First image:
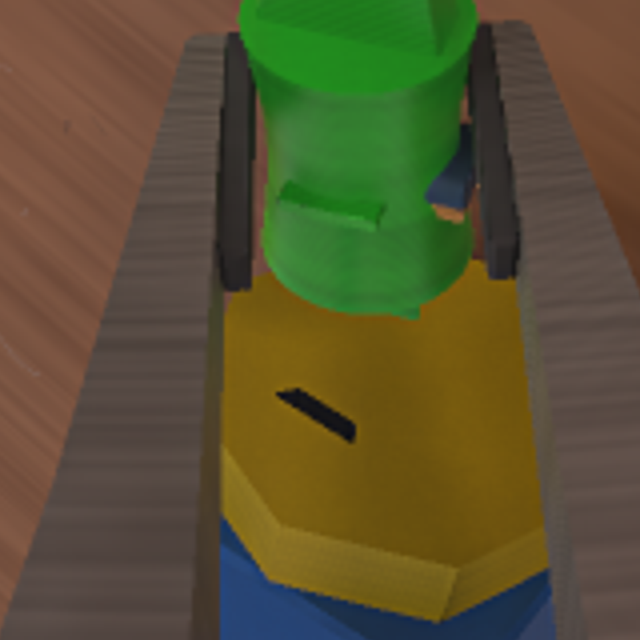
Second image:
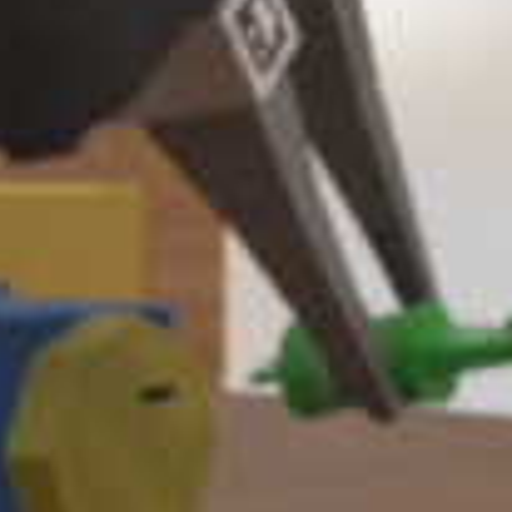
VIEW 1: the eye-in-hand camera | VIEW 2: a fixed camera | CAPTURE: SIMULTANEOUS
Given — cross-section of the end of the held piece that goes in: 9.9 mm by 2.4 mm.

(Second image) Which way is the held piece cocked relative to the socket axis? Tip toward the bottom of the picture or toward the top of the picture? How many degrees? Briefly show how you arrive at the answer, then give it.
Tip at (260, 373)
30 mm back along its center line: (408, 356)
If it were straight, that would be at (400, 381)
The difference has a component of 26.2 px toward the top of the picture
At about 5.97 px/mm, that's 26.2 / 5.97 = 4.4 mm
Its back end leans asin(4.4 / 30) = 8° that way, so its tip points toward the bottom of the picture
Final answer: Down, 8 degrees

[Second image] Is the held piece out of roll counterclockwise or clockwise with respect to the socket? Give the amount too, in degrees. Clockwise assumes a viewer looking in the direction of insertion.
Counterclockwise, 16 degrees

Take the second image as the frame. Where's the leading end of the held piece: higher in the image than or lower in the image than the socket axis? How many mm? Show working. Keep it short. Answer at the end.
Tip at (260, 373), socket at (157, 394)
Gap along the axis ≈ 27.6 mm
Pushed straight in, it lands at (138, 366)
Its miss has a component of 27.0 px toward the top of the picture
Scale that way ≈ 5.62 px/mm
Offset = 27.0 / 5.62 = 4.8 mm
Final answer: Higher, 4.8 mm

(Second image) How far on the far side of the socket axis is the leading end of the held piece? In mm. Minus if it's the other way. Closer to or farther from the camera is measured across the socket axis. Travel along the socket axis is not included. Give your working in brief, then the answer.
The second image: tip at (260, 373), socket at (157, 394)
The first image: tip at (370, 299), socket at (320, 412)
Let g be the gap along the axis, d the offset away from the second image's camera, and s the offset downward in the second image
s ≈ -4.8 mm
In the second image it looks 17.6 mm out along the axis: 0.78 g + 0.63 d = 17.6
In the first image it looks 2.5 mm across the axis (right is positive): -0.84 d + 0.55 s = 2.5
Solving: g = 27.5 mm, d = -6.1 mm
Final answer: -6.1

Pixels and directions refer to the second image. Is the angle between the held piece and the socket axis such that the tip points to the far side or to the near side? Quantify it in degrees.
Near side, 5 degrees

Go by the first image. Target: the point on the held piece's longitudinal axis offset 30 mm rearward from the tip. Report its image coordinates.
(359, 65)

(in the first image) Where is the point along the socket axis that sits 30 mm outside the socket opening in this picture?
(357, 221)

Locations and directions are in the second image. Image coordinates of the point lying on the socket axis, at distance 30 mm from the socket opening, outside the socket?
(289, 403)

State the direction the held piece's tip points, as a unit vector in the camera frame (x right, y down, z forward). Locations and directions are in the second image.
[-0.88, 0.19, 0.43]

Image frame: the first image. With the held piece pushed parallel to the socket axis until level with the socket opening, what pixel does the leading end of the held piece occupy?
(333, 471)

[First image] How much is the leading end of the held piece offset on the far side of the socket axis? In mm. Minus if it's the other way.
-7.4

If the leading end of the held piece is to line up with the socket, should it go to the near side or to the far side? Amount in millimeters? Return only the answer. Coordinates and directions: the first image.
Far side, 7.4 mm
